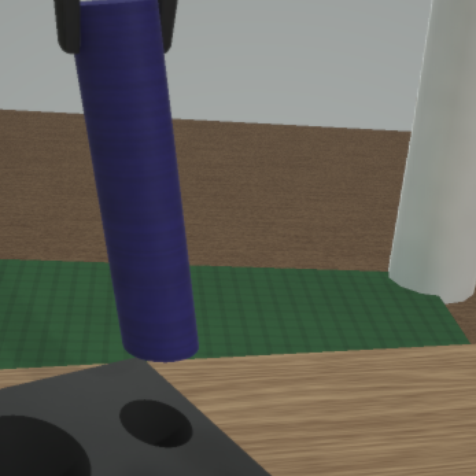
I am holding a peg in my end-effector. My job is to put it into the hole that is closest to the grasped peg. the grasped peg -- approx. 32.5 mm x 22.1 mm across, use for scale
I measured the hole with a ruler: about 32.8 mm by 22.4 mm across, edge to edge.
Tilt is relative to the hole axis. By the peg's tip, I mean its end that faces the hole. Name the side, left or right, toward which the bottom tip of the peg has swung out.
right
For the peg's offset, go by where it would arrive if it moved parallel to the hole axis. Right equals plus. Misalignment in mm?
1.1 mm
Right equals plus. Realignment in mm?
-1.1 mm
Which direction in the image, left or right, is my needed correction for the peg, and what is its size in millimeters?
Left, 1.1 mm
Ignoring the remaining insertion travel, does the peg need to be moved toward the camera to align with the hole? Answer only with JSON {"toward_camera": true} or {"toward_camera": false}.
{"toward_camera": false}
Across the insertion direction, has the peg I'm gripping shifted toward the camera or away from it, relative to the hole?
It has shifted toward the camera.
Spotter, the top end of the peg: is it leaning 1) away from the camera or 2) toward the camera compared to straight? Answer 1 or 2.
1
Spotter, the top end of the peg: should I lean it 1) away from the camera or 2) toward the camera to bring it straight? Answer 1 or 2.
2
